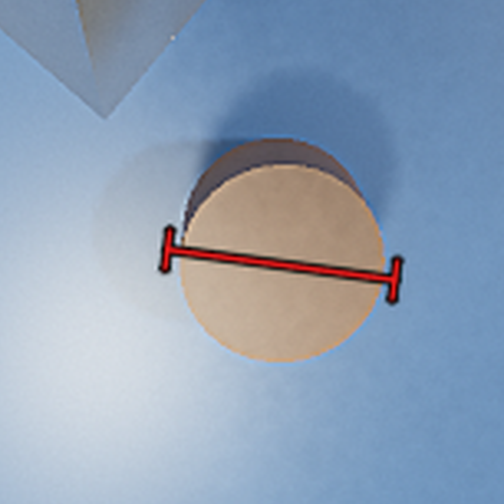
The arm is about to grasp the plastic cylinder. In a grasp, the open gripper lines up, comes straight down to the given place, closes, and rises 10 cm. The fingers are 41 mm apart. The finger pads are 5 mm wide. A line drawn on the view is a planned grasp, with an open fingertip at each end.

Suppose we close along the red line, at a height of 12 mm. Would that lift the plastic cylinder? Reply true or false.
true
